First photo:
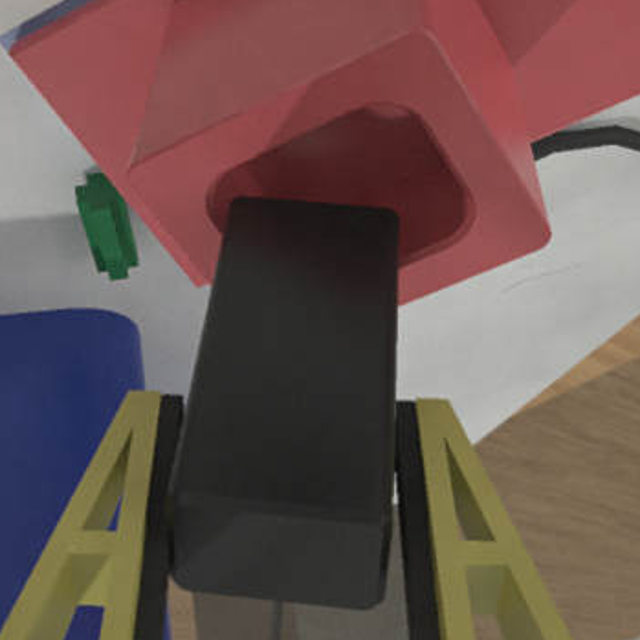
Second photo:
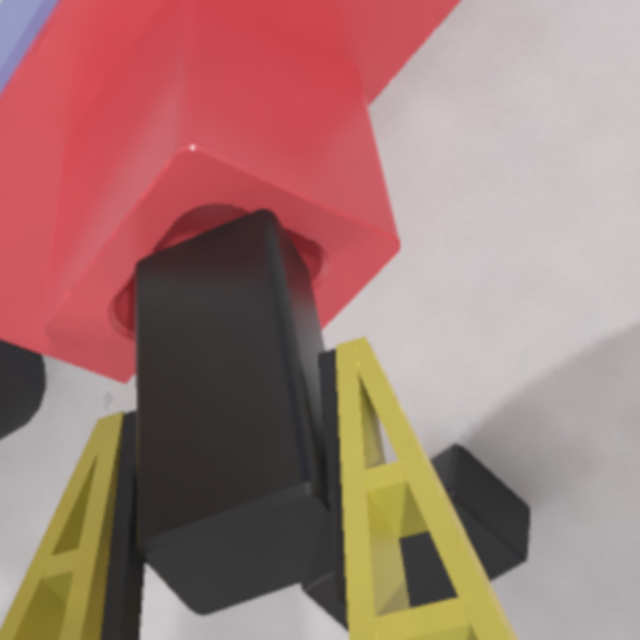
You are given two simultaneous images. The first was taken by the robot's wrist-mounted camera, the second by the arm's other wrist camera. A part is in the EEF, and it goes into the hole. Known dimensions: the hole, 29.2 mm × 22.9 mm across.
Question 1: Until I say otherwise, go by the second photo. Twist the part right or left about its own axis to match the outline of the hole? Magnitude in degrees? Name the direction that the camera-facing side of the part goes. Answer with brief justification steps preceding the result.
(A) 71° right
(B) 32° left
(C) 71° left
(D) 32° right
Across its leading end, its midline runs from [160, 292] to [285, 240]
Matched to the hole, that would run from [186, 311] to [260, 218]
So it's rolled about 32° right
So: B
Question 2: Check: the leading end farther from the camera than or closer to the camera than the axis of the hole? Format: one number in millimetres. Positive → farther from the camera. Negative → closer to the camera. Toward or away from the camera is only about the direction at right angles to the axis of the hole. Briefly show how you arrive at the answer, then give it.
The second photo: leading end at [222, 266], hole at [217, 291]
The first photo: leading end at [312, 243], hole at [340, 208]
Let g be the gap along the axis, d the offset away from the second photo's camera, and s the offset to the right in the second photo
s ≈ 0.9 mm
In the second photo it looks -3.4 mm out along the axis: 0.73 g + 0.68 d = -3.4
In the first photo it looks 4.5 mm out along the axis: 0.61 g - 0.71 d - 0.36 s = 4.5
Solving: g = 0.9 mm, d = -6.0 mm
So: -6.0
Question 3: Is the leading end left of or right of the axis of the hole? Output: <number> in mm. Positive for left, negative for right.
-0.9
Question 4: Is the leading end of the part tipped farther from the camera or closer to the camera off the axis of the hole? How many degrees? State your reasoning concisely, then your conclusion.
Leading end at [222, 266]
30 mm back along its center line: [241, 439]
If it were straight, that would be at [231, 449]
The difference has a component of 9.0 px closer to the camera
At about 5.16 px/mm, that's 9.0 / 5.16 = 1.7 mm
Its tail end leans asin(1.7 / 30) = 3° that way, so its leading end points farther from the camera
So: farther, 3°
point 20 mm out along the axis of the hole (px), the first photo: [340, 318]
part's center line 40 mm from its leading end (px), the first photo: [281, 509]
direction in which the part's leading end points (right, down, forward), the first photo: [0.11, -0.55, 0.83]
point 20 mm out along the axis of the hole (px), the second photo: [222, 405]
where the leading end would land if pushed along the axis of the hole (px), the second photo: [221, 261]
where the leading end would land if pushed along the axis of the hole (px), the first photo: [312, 238]
